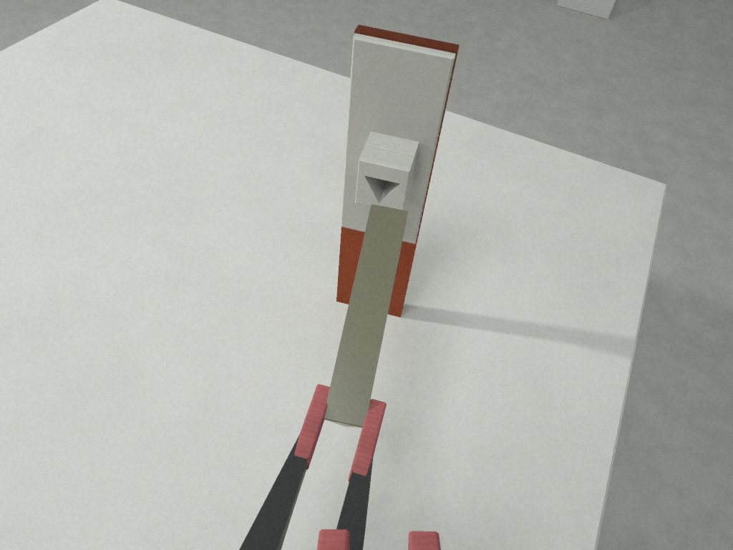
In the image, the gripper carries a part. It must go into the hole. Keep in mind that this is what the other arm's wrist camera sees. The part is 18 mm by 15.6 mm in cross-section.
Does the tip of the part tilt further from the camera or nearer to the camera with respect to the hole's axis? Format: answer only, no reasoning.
Nearer

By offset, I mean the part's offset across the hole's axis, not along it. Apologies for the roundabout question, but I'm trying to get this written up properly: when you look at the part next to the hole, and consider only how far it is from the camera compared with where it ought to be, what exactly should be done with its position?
Move it farther from the camera

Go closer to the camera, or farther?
Farther.

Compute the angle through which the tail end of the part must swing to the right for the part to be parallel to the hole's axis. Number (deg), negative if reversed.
-6

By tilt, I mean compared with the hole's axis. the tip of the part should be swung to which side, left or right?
right

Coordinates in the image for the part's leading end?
(389, 211)

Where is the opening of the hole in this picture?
(381, 187)

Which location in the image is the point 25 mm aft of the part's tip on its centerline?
(379, 258)

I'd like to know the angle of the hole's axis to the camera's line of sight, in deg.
41

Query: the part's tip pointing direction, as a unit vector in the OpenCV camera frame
[0.20, -0.92, 0.33]

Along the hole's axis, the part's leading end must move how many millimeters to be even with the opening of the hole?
19 mm

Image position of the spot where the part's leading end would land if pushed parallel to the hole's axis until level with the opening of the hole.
(397, 187)

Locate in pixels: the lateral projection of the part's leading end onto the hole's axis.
(372, 211)
